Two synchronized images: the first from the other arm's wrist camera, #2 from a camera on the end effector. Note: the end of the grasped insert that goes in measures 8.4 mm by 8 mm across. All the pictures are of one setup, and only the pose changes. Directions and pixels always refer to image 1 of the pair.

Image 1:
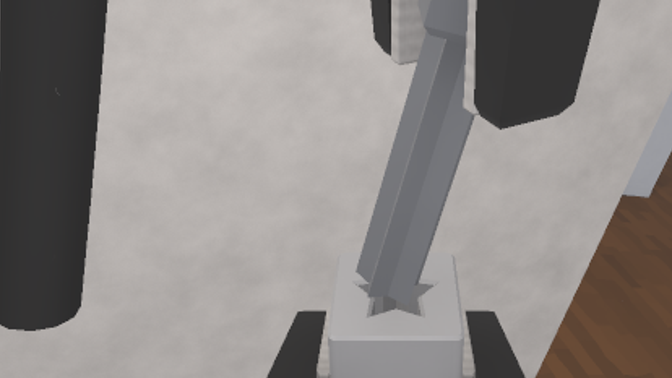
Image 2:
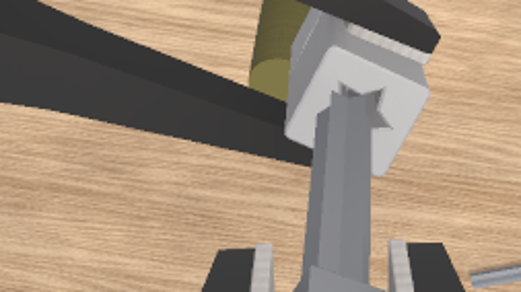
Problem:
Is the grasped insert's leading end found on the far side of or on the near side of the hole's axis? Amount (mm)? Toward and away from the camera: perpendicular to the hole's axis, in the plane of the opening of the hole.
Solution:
Near side, 3 mm

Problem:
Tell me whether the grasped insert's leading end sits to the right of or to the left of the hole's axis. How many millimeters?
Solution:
Left, 1 mm
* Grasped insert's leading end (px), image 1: [387, 284]
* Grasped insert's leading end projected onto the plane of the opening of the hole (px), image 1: [387, 304]
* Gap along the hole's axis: 3 mm

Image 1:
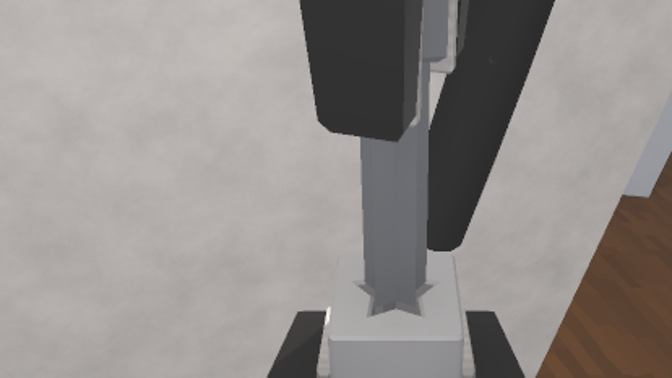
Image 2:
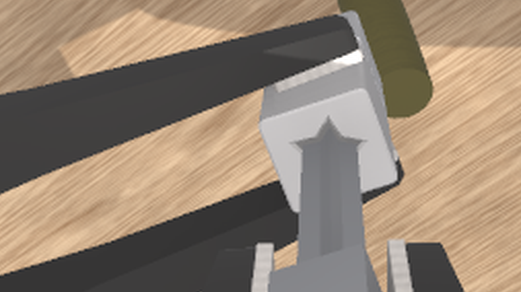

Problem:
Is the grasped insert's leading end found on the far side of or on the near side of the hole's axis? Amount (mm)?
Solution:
0 mm

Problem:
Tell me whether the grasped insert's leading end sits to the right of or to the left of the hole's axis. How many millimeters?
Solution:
0 mm
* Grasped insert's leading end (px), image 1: [395, 288]
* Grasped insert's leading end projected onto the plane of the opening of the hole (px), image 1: [395, 289]
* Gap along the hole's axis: 0 mm

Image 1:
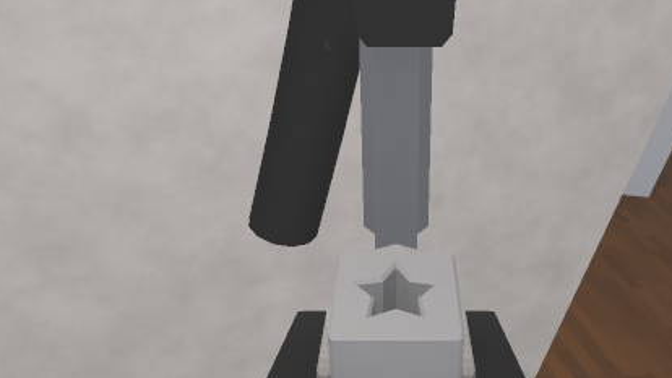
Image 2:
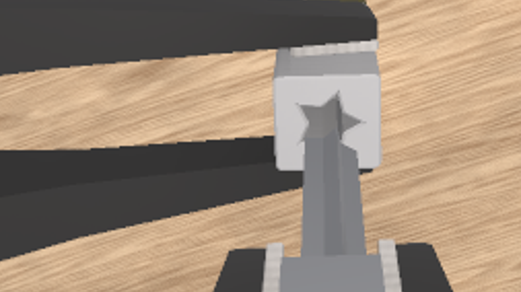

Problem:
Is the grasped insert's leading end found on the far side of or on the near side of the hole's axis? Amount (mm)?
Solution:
0 mm

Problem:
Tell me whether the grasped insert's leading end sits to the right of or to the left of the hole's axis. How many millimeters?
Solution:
0 mm
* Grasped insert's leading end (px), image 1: [396, 232]
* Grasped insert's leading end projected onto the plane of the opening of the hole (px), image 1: [396, 290]
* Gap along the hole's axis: 9 mm

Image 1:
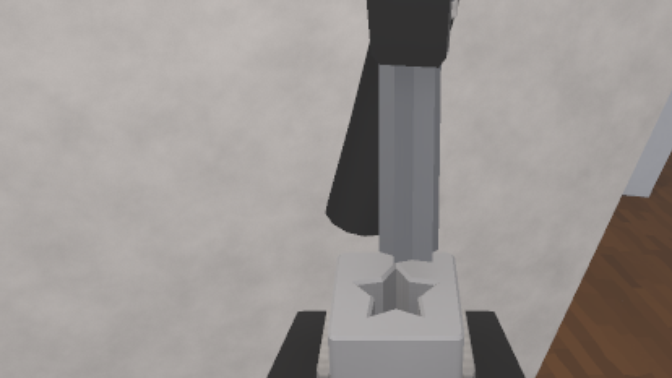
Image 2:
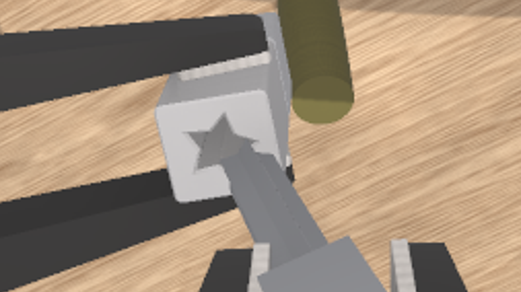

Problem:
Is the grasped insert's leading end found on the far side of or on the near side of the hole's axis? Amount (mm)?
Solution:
Far side, 4 mm

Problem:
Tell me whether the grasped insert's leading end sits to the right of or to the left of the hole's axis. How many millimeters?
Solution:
Right, 2 mm
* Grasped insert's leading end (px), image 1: [409, 253]
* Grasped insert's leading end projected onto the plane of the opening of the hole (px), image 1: [409, 271]
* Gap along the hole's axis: 3 mm

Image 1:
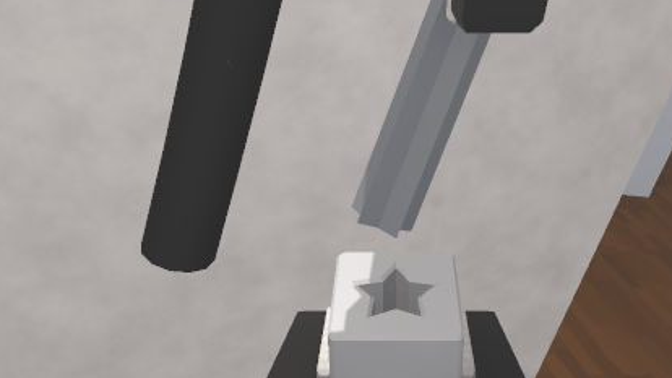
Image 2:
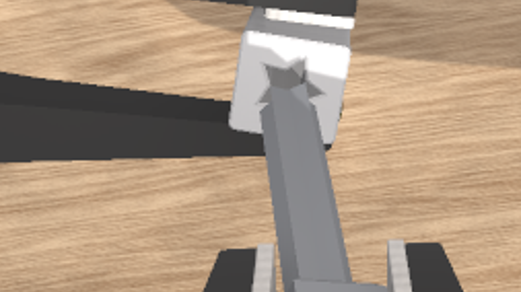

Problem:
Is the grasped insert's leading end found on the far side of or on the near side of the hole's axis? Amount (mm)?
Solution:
0 mm

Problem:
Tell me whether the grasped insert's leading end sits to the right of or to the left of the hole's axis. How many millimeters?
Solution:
Left, 2 mm
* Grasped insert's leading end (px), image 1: [380, 222]
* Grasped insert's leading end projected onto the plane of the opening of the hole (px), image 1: [380, 289]
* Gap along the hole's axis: 11 mm

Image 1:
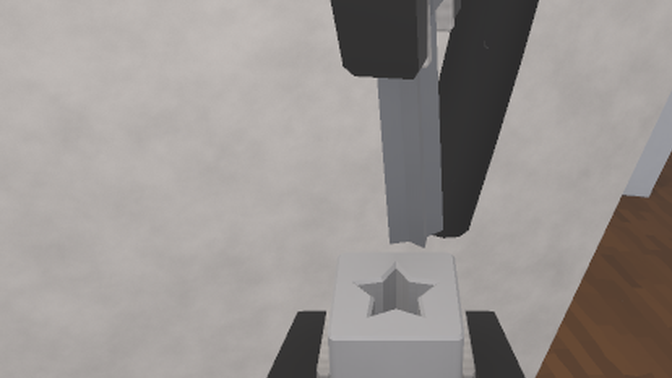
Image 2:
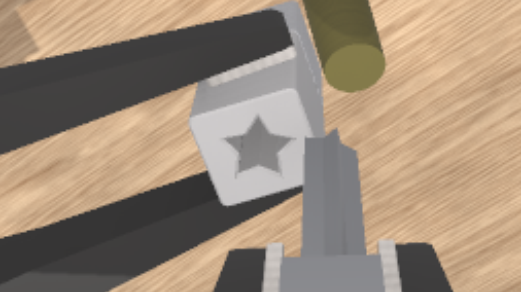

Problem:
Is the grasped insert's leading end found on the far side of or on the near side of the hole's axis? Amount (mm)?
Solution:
Far side, 11 mm

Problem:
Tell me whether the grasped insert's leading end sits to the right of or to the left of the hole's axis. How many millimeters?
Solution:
Right, 2 mm
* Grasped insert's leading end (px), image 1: [413, 232]
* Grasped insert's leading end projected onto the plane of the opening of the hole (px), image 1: [413, 243]
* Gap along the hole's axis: 2 mm
